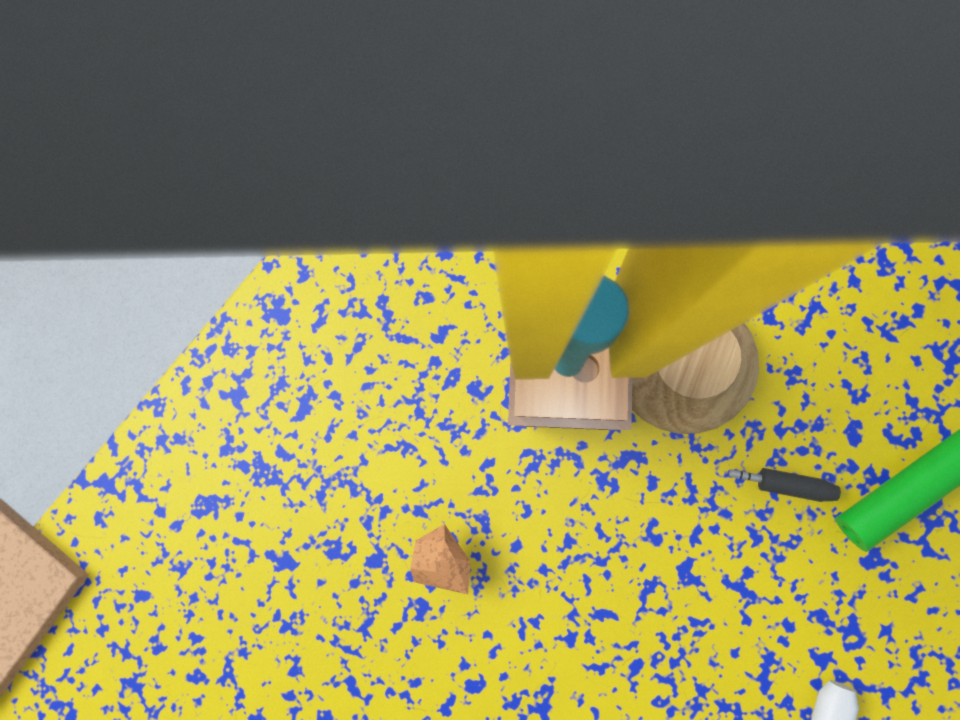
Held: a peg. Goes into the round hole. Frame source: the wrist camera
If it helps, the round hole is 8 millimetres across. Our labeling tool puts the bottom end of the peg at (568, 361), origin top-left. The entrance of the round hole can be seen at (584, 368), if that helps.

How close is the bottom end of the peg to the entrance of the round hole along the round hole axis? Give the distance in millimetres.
Hard to tell from nearly end-on: probably 27 to 46 mm. A look from the side would help.

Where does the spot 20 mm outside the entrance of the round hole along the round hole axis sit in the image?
(588, 360)

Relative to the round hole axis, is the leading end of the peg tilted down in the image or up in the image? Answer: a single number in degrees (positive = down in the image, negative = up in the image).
8

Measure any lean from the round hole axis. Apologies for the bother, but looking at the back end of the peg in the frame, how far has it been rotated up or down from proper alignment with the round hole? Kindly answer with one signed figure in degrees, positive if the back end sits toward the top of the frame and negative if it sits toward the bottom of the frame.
+8°

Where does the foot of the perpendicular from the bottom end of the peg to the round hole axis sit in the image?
(590, 356)

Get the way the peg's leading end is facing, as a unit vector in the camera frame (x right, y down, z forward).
[0.02, 0.25, 0.97]

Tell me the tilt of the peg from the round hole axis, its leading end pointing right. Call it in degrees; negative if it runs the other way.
-5

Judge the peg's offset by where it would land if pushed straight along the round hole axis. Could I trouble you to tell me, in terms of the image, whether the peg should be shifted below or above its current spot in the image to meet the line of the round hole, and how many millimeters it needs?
Above, 1.2 mm

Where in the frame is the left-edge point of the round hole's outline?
(570, 368)

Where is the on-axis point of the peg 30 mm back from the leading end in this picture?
(585, 322)

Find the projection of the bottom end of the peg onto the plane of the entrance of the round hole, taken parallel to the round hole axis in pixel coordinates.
(565, 372)
